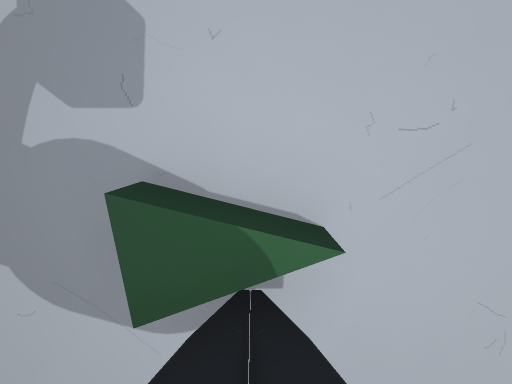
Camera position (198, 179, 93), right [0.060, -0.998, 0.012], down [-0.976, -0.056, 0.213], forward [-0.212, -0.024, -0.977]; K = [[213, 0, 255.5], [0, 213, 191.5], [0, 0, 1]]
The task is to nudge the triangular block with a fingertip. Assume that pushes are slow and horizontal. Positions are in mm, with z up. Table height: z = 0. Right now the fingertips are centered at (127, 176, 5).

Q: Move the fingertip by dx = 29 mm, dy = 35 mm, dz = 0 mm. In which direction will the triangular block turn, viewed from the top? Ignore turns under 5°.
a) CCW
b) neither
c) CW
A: c

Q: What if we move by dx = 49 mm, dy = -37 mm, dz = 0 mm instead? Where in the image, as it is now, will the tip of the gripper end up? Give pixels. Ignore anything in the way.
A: (343, 204)
